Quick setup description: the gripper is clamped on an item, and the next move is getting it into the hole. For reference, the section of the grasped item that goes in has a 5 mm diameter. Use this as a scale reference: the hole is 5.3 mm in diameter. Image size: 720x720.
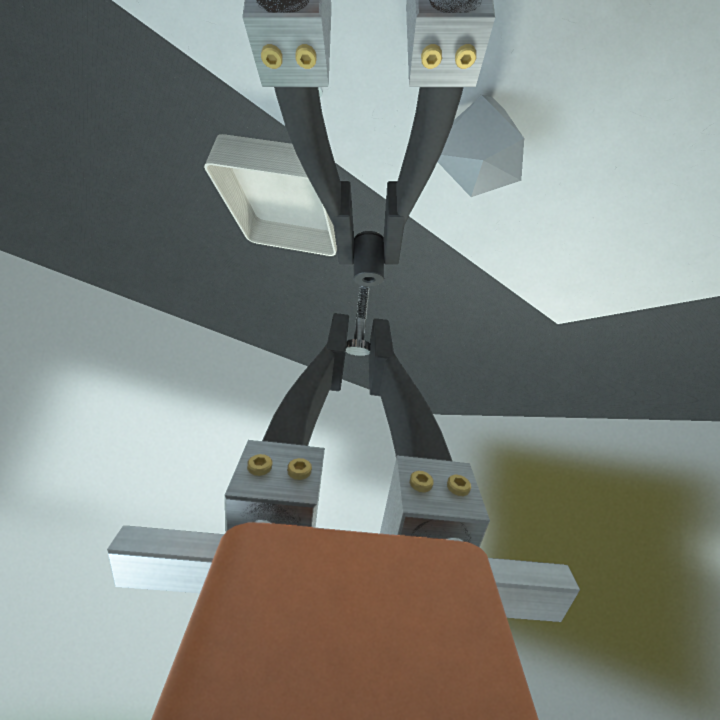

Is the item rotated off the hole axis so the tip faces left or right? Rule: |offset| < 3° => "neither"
Right

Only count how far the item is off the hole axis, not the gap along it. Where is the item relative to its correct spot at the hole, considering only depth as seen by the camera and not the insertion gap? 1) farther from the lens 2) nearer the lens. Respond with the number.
2

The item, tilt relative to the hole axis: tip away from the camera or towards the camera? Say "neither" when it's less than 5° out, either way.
neither

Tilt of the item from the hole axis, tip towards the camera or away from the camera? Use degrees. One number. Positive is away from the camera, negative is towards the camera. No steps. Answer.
+3
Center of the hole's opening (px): [368, 279]
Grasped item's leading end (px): [364, 288]
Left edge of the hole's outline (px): [363, 279]
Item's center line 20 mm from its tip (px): [360, 326]
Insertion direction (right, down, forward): [0.00, -0.96, 0.28]
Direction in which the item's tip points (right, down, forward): [0.09, -0.94, 0.32]
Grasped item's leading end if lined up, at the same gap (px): [368, 292]
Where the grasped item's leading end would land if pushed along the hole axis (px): [364, 274]
